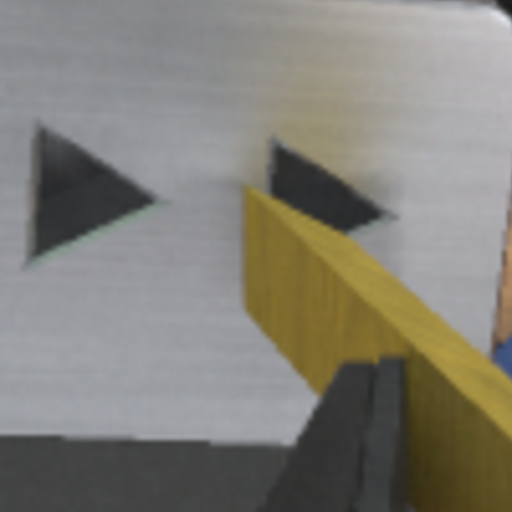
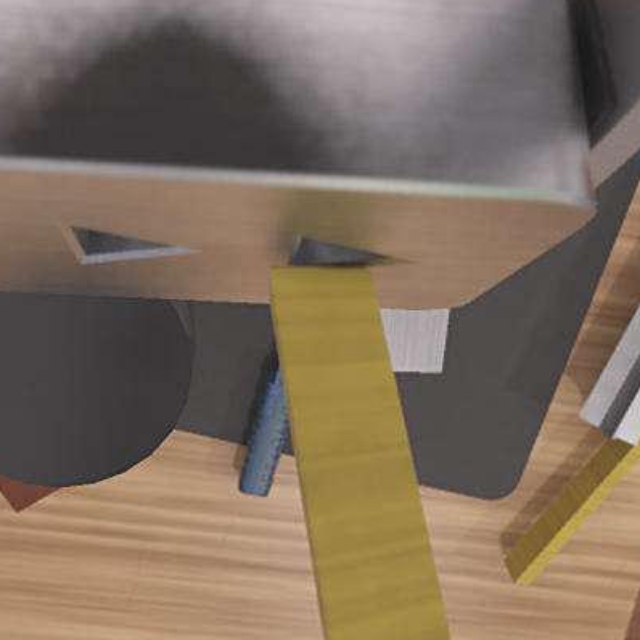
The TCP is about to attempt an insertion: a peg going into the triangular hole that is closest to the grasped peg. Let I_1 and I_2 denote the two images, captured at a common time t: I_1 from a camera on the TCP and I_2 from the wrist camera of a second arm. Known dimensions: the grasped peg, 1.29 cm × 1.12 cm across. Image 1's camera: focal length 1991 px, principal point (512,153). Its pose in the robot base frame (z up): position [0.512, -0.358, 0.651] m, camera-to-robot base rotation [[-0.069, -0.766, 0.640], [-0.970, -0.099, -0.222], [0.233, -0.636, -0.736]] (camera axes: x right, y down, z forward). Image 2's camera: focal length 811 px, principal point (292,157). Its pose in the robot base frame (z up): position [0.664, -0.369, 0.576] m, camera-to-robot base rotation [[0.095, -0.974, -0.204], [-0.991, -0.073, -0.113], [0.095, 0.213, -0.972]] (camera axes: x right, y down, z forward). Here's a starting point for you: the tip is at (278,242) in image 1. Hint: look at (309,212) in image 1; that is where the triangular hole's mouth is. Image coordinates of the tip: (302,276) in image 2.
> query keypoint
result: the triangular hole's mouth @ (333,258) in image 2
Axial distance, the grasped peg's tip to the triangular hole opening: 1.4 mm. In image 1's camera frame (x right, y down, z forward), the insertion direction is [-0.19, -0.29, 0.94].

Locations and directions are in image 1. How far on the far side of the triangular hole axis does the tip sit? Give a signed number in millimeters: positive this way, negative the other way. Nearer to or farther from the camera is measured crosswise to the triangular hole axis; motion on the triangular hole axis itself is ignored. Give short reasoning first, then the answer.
Image 1: tip at (278,242), triangular hole at (309,212)
Image 2: tip at (302,276), triangular hole at (333,258)
Let g be the gap along the axis, d the offset away from image 1's camera, and s the offset to the right in image 1
s ≈ -3.7 mm
In image 1 it looks 2.0 mm out along the axis: 0.33 g + 0.94 d + 0.03 s = 2.0
In image 2 it looks 2.0 mm out along the axis: 0.97 g + 0.25 d - 0.05 s = 2.0
Solving: g = 1.4 mm, d = 1.7 mm
Final answer: 1.7
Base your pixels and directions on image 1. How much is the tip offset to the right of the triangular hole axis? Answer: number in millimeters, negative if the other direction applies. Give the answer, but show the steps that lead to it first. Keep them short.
Tip at (278,242), triangular hole at (309,212)
Gap along the axis ≈ 1.4 mm
Pushed straight in, it lands at (277,237)
Its miss has a component of 37.1 px left
Scale that way ≈ 10.03 px/mm
Offset = 37.1 / 10.03 = 3.7 mm
Final answer: -3.7
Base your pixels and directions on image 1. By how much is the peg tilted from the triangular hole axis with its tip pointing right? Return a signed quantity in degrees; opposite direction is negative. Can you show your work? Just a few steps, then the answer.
Tip at (278,242)
50 mm back along its center line: (451,414)
If it were straight, that would be at (328,457)
The difference has a component of 130.5 px right
At about 13.1 px/mm, that's 130.5 / 13.1 = 10.0 mm
Its rear end leans asin(10.0 / 50) = 12° that way, so its tip points left
Final answer: -12
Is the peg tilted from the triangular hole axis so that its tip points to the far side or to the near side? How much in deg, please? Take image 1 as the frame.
0 degrees
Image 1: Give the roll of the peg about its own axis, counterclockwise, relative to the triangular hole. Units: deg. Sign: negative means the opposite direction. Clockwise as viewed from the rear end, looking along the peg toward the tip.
4
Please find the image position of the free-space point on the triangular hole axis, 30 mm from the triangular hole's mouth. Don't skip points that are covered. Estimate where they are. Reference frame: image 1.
(340,321)
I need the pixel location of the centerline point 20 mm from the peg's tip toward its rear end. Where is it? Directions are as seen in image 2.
(338,471)
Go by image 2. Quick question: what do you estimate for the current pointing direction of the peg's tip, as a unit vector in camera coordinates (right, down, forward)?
[-0.17, -0.90, 0.41]
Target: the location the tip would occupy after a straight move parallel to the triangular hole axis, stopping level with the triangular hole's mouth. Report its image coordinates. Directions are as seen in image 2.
(303,263)
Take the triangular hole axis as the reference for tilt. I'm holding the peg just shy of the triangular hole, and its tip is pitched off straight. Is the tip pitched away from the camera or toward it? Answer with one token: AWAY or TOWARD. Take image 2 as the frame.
AWAY
